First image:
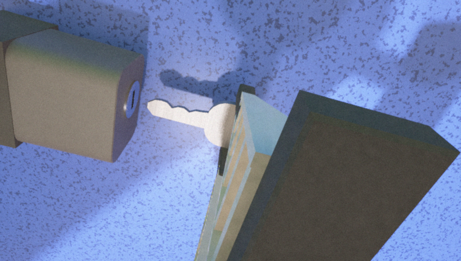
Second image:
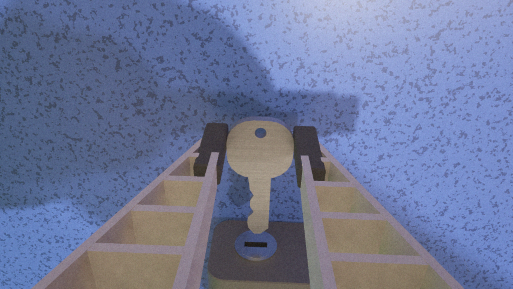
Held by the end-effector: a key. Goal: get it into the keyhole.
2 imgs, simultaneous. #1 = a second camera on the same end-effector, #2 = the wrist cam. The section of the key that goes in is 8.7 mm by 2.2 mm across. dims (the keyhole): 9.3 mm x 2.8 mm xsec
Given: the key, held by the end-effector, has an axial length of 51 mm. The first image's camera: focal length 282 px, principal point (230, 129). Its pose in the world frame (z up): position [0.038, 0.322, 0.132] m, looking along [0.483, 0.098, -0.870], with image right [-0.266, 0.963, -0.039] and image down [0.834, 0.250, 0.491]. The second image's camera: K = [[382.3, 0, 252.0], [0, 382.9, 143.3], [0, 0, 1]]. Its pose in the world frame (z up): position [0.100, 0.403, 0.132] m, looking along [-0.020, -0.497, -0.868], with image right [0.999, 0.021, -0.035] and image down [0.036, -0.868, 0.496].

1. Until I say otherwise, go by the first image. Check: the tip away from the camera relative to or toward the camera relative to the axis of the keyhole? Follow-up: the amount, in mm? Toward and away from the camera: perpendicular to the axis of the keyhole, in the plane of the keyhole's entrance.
0 mm

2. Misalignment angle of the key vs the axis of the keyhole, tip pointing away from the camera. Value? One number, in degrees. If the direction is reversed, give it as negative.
0
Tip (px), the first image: (148, 104)
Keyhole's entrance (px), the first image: (133, 99)
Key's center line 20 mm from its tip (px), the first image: (190, 115)
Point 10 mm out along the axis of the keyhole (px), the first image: (154, 105)
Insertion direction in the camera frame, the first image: [-0.96, -0.25, -0.10]
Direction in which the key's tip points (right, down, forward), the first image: [-0.96, -0.25, -0.09]
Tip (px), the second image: (257, 231)
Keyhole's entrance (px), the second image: (255, 244)
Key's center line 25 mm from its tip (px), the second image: (258, 180)
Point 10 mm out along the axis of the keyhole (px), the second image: (256, 226)
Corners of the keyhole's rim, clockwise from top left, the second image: (244, 241), (267, 242), (267, 247), (244, 246)
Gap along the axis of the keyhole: 7 mm
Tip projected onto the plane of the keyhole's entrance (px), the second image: (256, 244)
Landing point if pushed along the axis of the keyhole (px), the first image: (132, 100)
